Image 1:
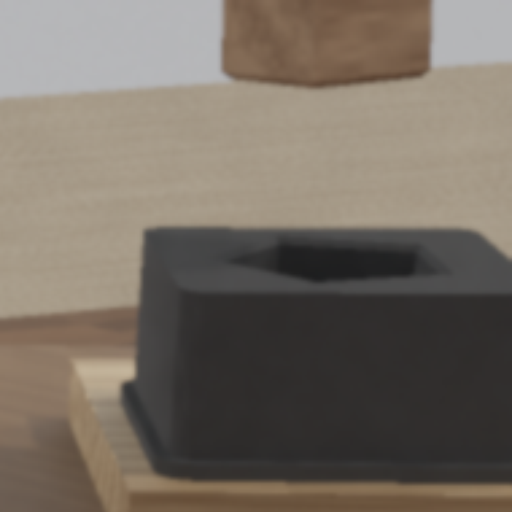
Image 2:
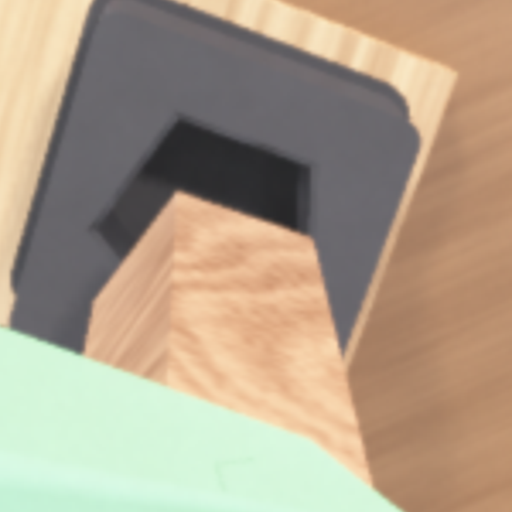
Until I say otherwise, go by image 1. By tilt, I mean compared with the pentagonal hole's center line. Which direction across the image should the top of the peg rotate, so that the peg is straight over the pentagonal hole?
Right
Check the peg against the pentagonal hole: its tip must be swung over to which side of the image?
Left
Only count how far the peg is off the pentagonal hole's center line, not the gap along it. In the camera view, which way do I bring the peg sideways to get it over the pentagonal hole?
To the right
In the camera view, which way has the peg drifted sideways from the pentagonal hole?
To the left
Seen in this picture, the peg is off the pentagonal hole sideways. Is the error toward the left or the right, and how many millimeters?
Toward the left, 2.7 mm
